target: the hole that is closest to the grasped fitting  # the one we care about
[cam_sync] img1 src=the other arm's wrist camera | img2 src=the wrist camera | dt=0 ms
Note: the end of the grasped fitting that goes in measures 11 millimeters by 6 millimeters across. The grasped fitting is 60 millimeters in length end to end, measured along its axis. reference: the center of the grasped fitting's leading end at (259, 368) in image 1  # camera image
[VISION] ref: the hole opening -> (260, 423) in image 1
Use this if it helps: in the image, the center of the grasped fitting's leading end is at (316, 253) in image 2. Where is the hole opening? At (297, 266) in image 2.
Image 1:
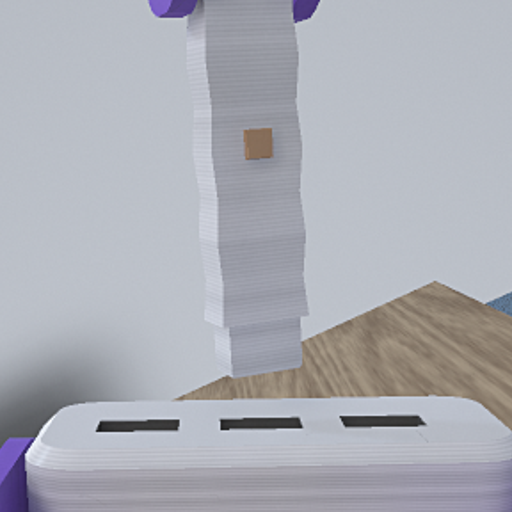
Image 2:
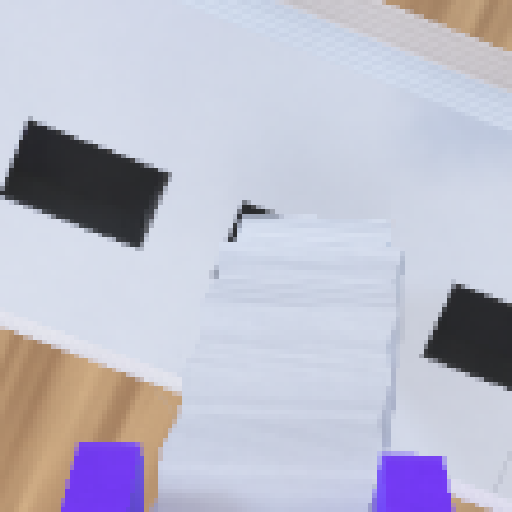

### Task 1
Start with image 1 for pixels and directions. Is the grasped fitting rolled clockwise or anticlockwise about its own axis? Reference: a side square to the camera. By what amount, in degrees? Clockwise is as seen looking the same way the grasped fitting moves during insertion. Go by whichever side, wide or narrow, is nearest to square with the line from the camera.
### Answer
Anticlockwise, 23.3 degrees

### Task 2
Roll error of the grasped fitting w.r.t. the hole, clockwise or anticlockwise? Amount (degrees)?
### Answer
Anticlockwise, 21.3 degrees

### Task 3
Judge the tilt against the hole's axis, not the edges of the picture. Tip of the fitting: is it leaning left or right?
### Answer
Right.

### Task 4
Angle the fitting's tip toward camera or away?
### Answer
toward

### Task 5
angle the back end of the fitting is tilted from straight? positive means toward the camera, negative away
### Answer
+3.4°

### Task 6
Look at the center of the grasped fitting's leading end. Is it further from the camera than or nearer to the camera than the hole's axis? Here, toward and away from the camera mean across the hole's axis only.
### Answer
Further

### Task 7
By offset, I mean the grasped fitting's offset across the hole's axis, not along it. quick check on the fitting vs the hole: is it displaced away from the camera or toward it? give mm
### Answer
away from the camera, 4 mm
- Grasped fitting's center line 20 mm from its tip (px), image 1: (251, 229)
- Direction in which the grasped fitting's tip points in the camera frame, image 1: [0.06, 0.95, 0.30]
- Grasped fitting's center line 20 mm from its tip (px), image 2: (297, 360)
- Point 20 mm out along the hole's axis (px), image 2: (296, 360)
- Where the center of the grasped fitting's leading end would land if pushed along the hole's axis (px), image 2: (316, 223)
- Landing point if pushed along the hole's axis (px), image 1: (259, 417)
